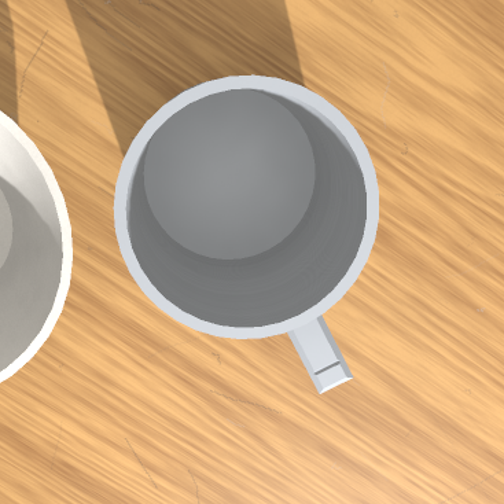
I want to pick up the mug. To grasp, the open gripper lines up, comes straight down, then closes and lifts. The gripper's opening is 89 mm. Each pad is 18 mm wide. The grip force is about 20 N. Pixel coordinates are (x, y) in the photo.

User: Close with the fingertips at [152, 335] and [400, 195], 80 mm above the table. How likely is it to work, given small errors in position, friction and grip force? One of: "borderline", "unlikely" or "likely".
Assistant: likely
